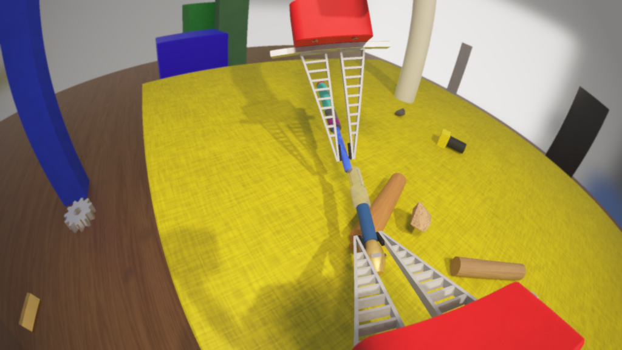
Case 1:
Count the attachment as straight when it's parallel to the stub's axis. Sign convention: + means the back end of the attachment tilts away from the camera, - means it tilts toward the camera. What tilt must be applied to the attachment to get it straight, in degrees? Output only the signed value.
+8.2

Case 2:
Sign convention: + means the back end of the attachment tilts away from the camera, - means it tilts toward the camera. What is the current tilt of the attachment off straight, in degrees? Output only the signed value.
-8.2

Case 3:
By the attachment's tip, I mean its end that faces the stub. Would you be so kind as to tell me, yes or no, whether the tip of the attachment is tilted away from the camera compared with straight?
Yes

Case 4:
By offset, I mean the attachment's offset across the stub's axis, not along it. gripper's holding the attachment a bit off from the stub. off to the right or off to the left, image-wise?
to the right

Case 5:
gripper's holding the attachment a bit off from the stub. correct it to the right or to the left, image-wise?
to the left

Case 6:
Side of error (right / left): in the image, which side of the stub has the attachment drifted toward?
Right

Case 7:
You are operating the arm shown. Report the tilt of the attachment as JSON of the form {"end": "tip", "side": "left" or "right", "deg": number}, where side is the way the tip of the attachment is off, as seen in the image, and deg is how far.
{"end": "tip", "side": "right", "deg": 1.9}
